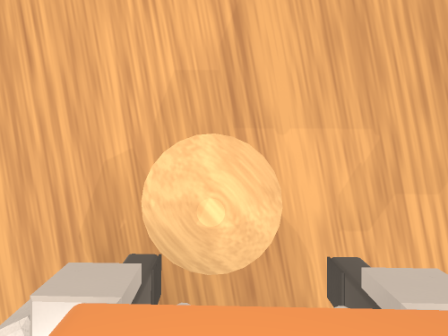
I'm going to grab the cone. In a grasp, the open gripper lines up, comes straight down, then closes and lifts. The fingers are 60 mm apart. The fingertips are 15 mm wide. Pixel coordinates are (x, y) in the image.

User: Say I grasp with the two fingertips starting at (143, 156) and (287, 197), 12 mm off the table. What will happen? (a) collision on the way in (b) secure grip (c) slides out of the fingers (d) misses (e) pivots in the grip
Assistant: c
